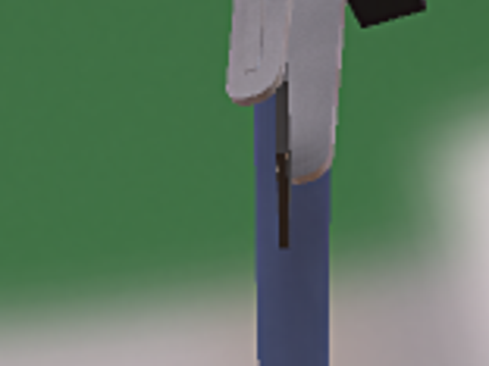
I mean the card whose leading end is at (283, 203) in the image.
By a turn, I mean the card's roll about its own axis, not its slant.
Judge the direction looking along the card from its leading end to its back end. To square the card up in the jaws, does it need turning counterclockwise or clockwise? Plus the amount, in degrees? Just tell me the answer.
counterclockwise, 23.7°
